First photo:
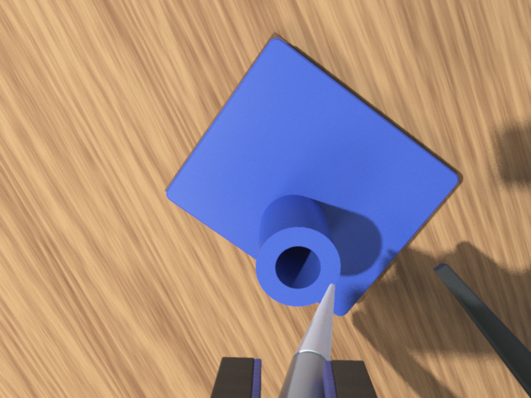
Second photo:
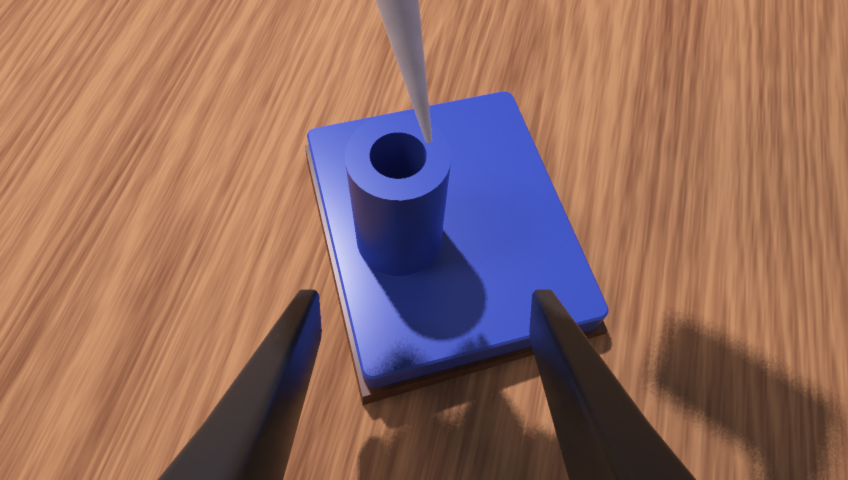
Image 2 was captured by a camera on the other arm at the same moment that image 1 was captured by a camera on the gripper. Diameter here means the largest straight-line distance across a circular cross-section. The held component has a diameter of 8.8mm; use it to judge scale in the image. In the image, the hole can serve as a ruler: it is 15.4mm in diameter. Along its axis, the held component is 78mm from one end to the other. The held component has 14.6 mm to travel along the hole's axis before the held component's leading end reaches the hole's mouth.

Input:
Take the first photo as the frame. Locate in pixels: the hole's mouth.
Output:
(297, 267)
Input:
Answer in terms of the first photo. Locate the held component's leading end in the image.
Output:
(332, 286)
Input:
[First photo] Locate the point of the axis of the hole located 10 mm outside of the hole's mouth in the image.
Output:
(299, 279)
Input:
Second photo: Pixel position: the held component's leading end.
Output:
(428, 140)
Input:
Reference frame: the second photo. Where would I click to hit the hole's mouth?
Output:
(398, 155)
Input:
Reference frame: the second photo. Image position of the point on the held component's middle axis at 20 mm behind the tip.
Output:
(414, 75)
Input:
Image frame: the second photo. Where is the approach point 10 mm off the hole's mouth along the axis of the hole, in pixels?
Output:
(397, 131)
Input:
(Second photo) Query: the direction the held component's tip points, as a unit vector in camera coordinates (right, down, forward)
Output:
[0.16, 0.57, 0.80]
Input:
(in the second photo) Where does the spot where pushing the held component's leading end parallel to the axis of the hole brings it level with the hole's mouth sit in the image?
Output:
(426, 174)
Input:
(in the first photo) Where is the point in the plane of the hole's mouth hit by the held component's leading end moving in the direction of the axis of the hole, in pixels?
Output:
(327, 268)
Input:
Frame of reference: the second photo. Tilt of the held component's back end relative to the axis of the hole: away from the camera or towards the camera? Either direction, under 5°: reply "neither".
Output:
away
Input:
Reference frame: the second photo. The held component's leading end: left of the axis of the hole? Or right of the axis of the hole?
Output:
right
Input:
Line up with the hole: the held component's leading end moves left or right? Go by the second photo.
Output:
left
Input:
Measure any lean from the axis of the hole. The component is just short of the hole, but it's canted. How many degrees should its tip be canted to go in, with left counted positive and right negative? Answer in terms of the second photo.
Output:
+11.2°
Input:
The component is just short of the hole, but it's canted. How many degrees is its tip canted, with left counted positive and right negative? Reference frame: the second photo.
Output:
-11.2°
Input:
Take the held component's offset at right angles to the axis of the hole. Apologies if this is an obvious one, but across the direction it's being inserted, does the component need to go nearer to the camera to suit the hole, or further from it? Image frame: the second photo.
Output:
further
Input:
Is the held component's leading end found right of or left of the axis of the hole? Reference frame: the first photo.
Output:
right
